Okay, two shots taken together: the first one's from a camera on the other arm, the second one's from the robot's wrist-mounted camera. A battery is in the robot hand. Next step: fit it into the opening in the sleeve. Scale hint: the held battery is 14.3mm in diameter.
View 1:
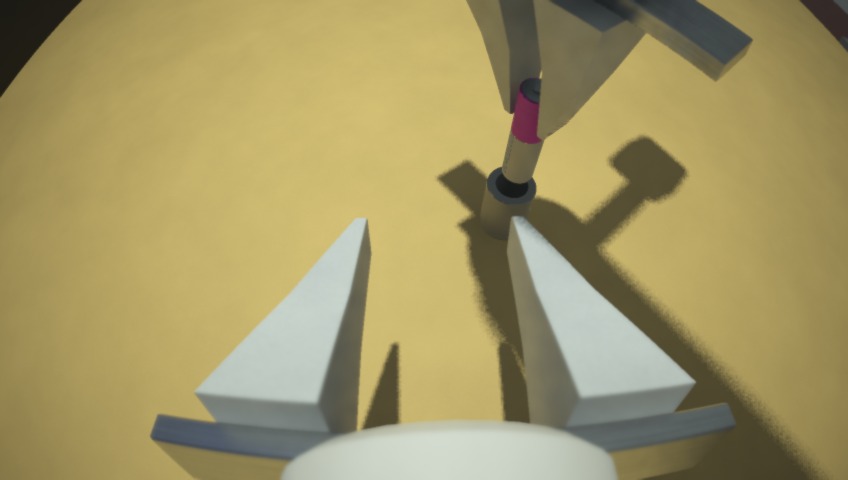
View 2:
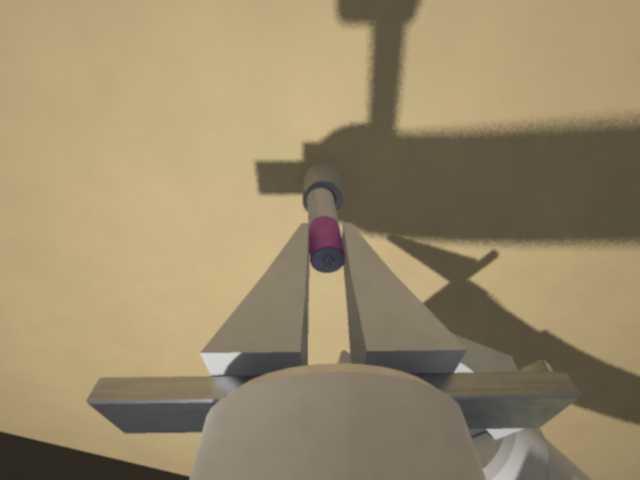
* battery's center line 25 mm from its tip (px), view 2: (323, 225)
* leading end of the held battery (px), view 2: (320, 199)
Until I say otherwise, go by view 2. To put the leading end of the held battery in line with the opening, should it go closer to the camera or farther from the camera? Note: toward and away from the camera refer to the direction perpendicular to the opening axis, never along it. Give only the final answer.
farther
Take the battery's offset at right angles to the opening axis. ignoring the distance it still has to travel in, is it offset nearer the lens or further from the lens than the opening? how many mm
nearer the lens, 3.3 mm
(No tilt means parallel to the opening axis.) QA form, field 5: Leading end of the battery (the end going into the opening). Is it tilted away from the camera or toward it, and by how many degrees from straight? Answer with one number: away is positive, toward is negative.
-4°
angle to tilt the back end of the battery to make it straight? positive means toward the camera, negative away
+4°
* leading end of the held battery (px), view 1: (517, 170)
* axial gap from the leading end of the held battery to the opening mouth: 6.2 mm
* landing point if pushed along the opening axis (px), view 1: (515, 179)
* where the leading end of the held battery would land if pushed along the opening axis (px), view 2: (320, 195)
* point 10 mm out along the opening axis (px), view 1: (515, 170)
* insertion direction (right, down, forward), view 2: [-0.01, -0.54, 0.84]
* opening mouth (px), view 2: (322, 200)
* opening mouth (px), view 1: (512, 184)
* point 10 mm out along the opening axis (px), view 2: (323, 208)
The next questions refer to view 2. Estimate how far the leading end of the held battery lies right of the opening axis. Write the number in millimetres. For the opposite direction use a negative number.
-1.3
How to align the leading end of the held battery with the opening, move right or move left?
right
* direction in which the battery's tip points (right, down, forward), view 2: [-0.06, -0.60, 0.80]
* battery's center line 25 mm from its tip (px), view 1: (527, 134)
